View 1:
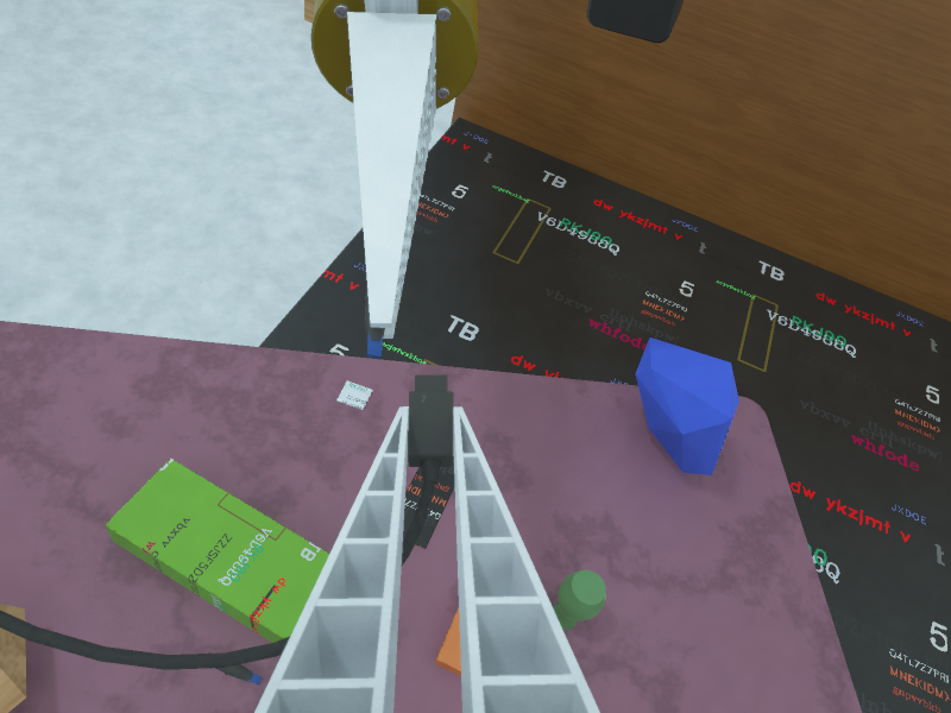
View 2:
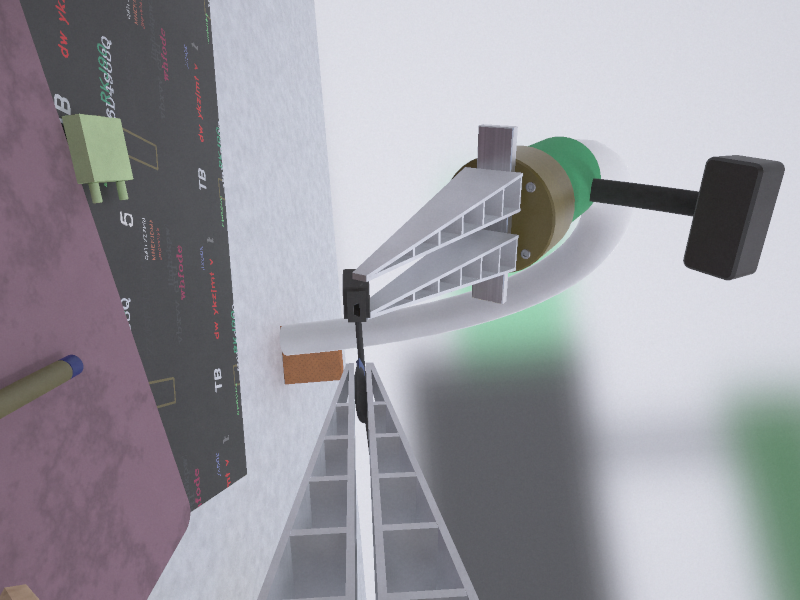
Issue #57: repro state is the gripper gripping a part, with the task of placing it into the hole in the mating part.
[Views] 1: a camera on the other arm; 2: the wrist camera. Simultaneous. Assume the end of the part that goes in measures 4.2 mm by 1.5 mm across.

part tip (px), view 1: (373, 356)
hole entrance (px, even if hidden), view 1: (431, 379)
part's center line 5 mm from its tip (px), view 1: (374, 341)
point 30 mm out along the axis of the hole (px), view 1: (432, 290)
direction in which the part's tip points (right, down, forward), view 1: [0.02, 0.88, -0.48]
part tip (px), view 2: (359, 363)
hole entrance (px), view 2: (356, 310)
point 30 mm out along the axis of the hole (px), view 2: (357, 353)
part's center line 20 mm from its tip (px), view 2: (360, 395)
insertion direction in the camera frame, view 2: [-0.08, -0.40, 0.92]
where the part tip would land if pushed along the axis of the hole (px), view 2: (359, 353)
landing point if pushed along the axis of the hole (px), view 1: (372, 378)
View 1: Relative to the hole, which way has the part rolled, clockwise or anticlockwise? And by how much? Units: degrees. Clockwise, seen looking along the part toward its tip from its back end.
23 degrees anticlockwise
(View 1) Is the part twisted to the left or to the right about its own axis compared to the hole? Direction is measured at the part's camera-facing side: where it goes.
right
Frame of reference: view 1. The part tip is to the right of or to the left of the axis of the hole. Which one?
left
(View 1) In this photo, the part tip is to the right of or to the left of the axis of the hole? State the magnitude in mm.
16.3 mm left
